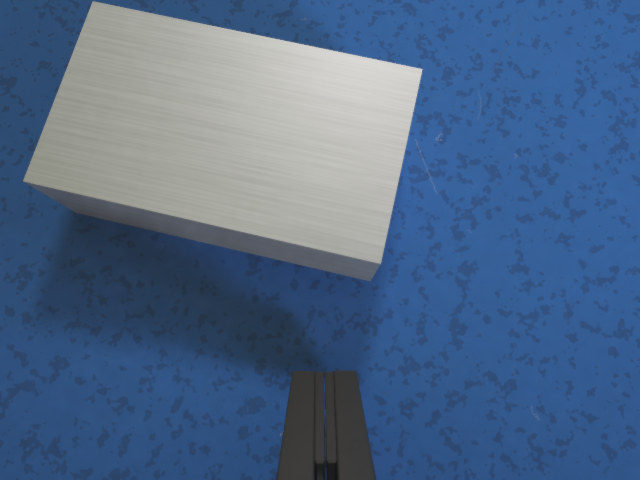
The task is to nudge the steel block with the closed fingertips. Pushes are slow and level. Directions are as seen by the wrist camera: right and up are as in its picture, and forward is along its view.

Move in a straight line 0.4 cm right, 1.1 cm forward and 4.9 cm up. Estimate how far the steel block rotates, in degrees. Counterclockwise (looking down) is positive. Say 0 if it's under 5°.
18
